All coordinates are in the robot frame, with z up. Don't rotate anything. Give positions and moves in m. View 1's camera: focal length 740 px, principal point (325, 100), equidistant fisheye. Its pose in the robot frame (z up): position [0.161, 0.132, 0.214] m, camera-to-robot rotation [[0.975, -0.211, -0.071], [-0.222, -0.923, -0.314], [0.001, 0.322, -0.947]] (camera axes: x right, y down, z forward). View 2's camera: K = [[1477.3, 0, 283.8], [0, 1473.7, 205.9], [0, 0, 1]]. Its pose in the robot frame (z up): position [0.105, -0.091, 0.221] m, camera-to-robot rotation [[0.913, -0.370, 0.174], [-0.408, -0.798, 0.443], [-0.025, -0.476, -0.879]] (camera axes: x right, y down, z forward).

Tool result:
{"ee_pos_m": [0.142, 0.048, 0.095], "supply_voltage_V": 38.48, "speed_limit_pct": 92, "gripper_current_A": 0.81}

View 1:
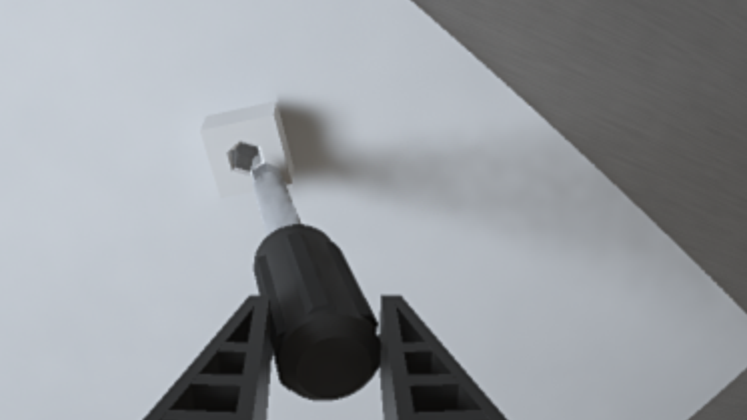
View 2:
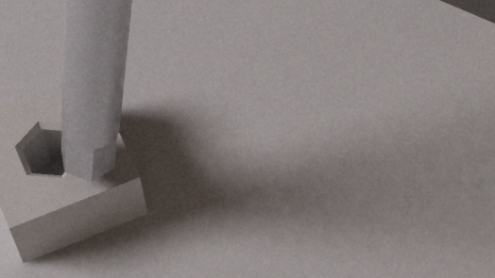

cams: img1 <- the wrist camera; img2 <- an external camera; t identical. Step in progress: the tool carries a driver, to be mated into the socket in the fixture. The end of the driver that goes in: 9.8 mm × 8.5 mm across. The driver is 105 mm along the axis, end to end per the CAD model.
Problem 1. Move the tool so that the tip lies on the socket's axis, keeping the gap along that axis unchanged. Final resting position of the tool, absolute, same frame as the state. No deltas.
[0.137, 0.054, 0.095]
